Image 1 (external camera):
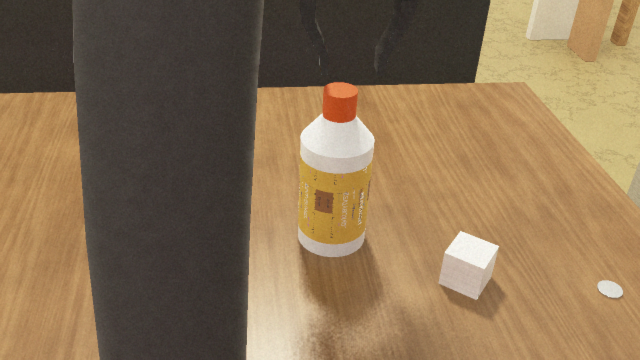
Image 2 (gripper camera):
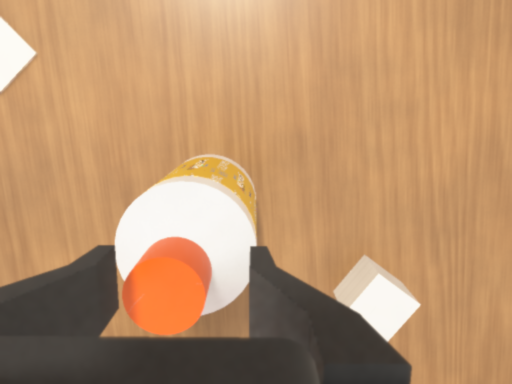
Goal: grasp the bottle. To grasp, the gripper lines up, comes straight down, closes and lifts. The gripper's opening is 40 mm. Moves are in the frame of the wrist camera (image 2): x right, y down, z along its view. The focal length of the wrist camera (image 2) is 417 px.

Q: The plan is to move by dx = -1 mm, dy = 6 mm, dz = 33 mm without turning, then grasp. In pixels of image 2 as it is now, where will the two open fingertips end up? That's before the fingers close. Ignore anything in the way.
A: (142, 274) and (247, 274)

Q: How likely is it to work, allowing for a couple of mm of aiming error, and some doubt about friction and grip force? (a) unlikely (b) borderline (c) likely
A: b
